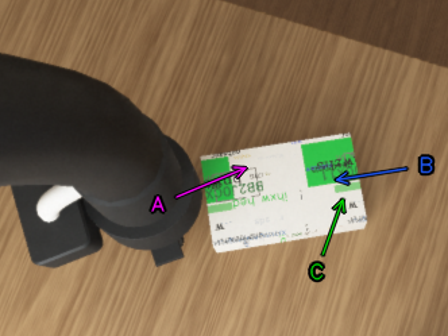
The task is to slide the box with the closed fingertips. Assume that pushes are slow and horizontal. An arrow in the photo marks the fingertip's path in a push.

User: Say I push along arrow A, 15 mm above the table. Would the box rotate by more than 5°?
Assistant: Yes
